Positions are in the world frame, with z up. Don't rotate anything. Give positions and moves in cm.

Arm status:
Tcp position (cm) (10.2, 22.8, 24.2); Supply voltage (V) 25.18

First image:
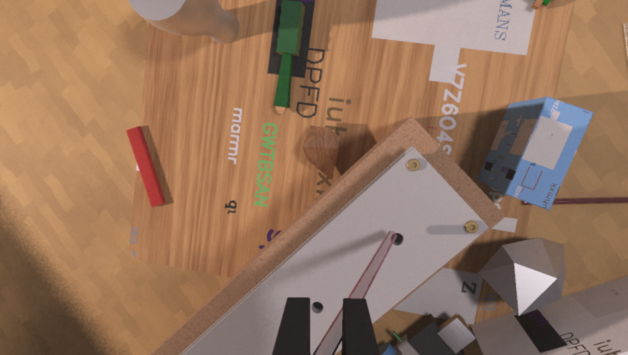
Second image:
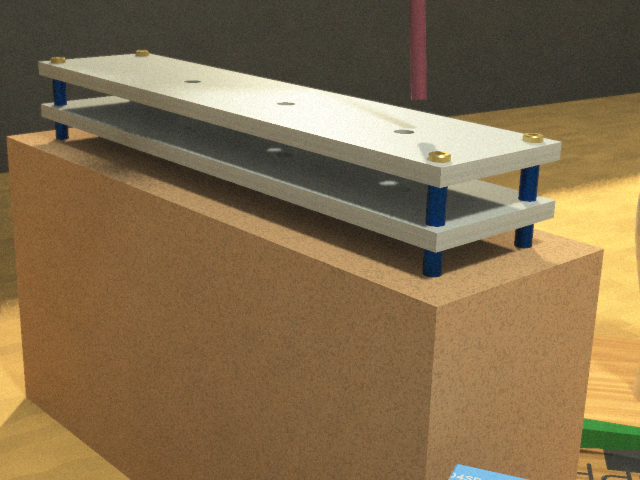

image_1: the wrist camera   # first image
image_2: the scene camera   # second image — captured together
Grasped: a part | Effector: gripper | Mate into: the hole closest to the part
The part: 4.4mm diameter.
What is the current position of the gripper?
(10.2, 22.8, 24.2)
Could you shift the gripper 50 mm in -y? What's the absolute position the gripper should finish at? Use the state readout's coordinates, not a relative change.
(10.2, 17.8, 24.2)
